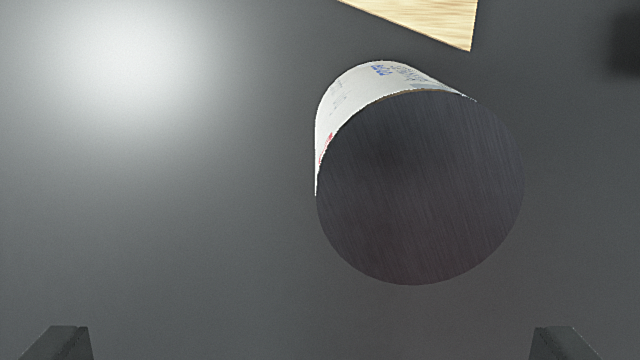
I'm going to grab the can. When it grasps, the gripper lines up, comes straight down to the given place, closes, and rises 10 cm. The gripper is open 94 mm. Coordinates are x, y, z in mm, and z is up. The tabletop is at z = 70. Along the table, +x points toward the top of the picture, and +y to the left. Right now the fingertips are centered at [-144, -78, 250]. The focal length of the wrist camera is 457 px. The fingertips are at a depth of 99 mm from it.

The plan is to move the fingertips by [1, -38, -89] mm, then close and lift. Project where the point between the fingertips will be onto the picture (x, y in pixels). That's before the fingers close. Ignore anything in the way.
[408, 194]

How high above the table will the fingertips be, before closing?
90 mm

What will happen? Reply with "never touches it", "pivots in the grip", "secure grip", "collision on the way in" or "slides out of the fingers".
secure grip

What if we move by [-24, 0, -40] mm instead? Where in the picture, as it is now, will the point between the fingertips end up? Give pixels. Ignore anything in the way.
[314, 325]

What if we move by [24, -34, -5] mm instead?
[472, 238]

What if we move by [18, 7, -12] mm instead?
[283, 251]

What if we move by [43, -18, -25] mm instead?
[388, 127]
